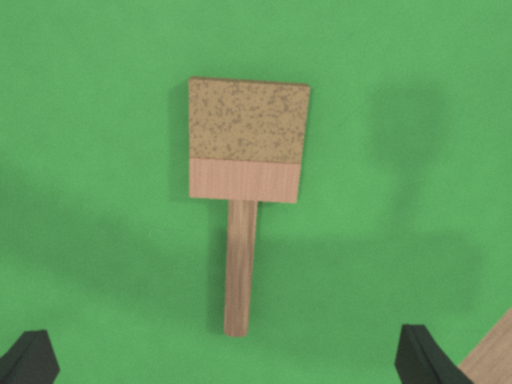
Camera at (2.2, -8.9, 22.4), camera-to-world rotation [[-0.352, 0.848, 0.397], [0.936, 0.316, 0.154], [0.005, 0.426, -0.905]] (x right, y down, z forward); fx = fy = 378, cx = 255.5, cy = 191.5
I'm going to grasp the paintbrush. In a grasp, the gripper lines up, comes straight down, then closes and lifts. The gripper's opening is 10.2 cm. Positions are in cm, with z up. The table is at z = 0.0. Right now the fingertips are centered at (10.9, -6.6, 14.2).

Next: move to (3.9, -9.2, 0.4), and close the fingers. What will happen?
The fingers miss it, and close on air.
